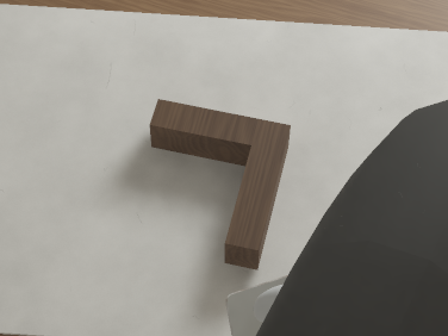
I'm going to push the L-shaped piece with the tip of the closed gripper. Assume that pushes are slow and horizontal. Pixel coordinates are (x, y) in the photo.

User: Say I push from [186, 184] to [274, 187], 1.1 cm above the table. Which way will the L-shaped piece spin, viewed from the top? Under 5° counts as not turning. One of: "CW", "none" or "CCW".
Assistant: CCW
